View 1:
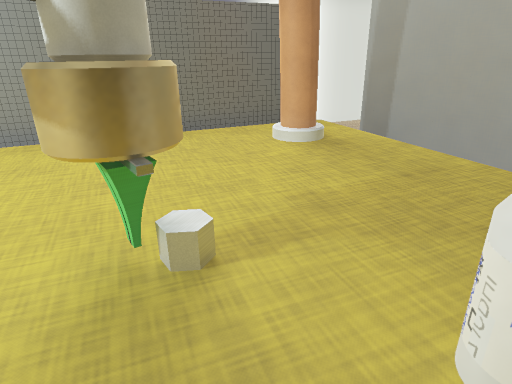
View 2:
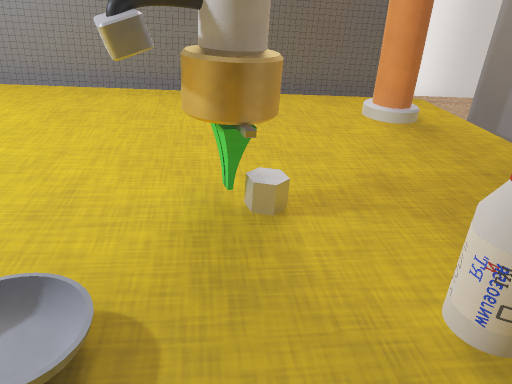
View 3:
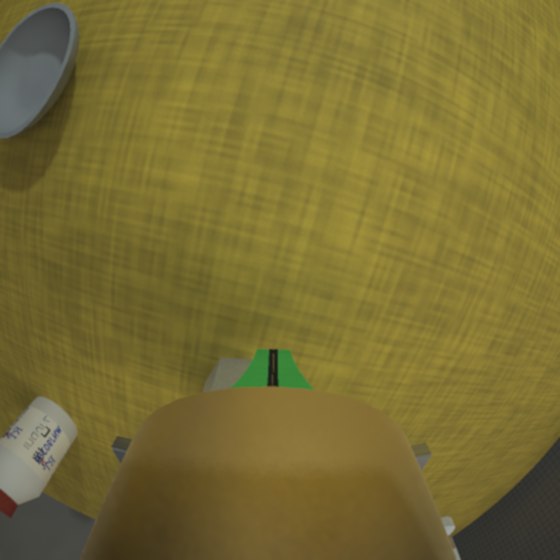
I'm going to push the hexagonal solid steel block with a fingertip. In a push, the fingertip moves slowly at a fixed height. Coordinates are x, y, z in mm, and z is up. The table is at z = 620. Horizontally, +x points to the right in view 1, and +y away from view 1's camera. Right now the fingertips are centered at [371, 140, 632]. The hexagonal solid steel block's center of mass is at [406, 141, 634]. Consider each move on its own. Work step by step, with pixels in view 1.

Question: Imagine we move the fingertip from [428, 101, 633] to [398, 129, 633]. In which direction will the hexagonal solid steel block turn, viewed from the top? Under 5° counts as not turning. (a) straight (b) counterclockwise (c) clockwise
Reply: Center of mass: [186, 238]
Path: [209, 275] to [169, 250]
Looking along the push, its line passes 15 mm left of the center of mass.
Pushing on the left turns it clockwise.
Answer: c

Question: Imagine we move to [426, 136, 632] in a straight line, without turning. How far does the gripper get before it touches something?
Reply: Path of the gripper's tip: [134, 243] to [215, 244]
Height above the table: 12 mm to 12 mm
After 12 mm, a finger hits the hexagonal solid steel block at [158, 225].
Answer: About 12 mm
